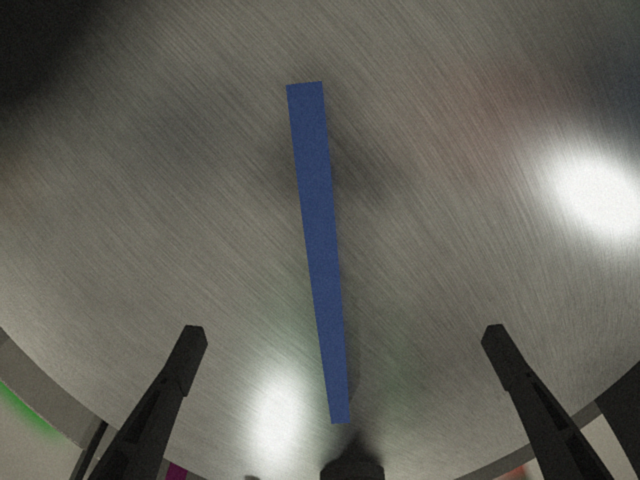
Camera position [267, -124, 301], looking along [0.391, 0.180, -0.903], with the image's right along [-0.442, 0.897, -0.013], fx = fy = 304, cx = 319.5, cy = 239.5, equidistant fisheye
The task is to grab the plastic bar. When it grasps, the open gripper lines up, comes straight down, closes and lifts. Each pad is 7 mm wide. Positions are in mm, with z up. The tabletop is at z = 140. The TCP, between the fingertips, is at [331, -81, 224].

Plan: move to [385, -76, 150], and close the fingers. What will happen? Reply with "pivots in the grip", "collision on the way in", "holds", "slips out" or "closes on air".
holds

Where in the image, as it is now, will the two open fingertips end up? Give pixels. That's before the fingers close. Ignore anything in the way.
[229, 313] and [388, 316]

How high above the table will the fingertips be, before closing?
10 mm

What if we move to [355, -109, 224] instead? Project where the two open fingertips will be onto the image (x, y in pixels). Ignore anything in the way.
[136, 342] and [392, 358]

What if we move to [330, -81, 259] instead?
[174, 410] and [523, 401]

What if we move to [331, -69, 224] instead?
[236, 348] and [501, 341]

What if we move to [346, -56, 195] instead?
[266, 333] and [473, 328]
